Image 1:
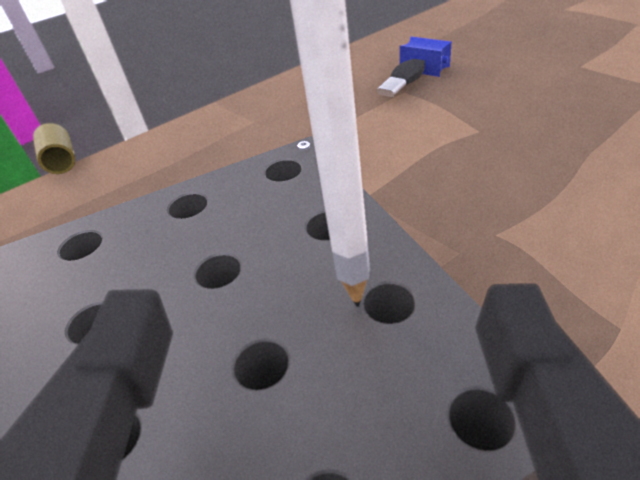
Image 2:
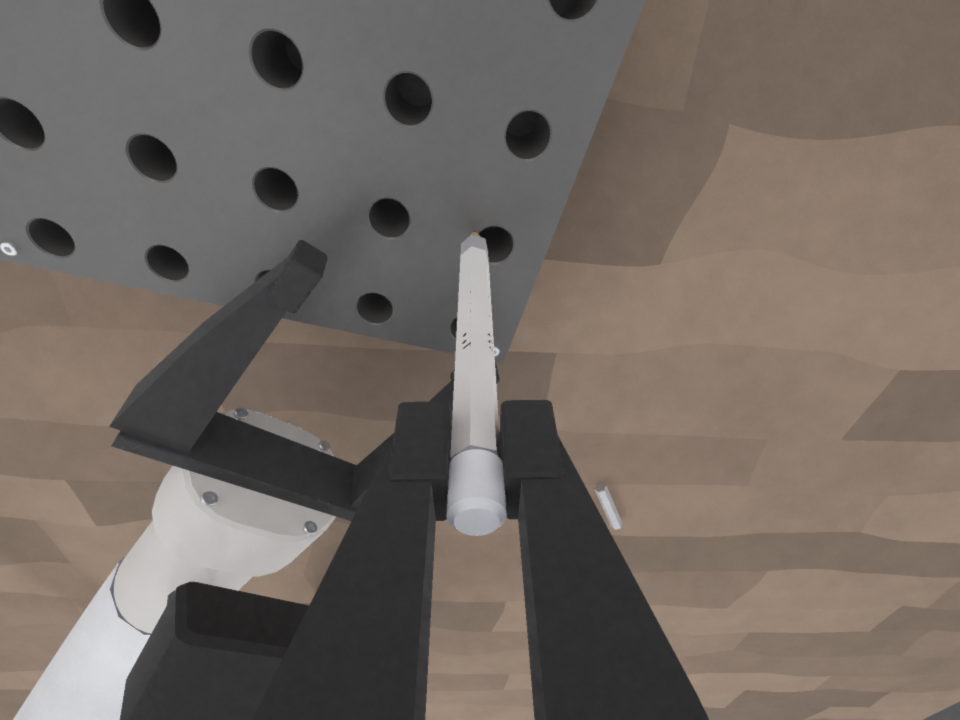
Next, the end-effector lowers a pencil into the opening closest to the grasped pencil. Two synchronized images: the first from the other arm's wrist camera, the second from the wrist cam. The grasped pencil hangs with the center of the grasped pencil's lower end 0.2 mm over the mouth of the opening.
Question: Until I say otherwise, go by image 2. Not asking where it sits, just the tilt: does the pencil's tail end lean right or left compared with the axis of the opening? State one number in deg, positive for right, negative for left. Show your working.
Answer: Leading end at (474, 232)
50 mm back along its center line: (475, 314)
If it were straight, that would be at (475, 319)
The difference has a component of 0.4 px left
At about 4.35 px/mm, that's 0.4 / 4.35 = 0.1 mm
Its tail end leans asin(0.1 / 50) = 0° that way
=> 0

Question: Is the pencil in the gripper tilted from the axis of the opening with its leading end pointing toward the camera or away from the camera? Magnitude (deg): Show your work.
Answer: If it were straight, the pencil would be seen about 23° from end-on
It's seen about 21° from end-on
Its tail end leans 23 - 21 = 2° toward the camera, so its leading end points away from the camera
=> Away, 2°

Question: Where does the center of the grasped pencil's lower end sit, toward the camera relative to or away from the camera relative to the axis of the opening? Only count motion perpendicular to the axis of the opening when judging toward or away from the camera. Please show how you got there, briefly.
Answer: Image 2: leading end at (474, 232), opening at (493, 245)
Image 1: leading end at (357, 305), opening at (389, 301)
Let g be the gap along the axis, d the offset away from image 2's camera, and s the offset to the right in image 2
s ≈ -5.9 mm
In image 2 it looks -4.7 mm out along the axis: 0.41 g + 0.91 d + 0.04 s = -4.7
In image 1 it looks -0.9 mm out along the axis: 0.63 g - 0.5 d + 0.6 s = -0.9
Solving: g = 0.2 mm, d = -5.0 mm
=> Toward
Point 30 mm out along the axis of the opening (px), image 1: (386, 206)
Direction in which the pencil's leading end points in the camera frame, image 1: [0.12, 0.72, 0.68]
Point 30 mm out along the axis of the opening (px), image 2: (498, 292)
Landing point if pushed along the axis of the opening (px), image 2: (474, 232)
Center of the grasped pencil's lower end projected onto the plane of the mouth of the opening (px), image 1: (357, 306)
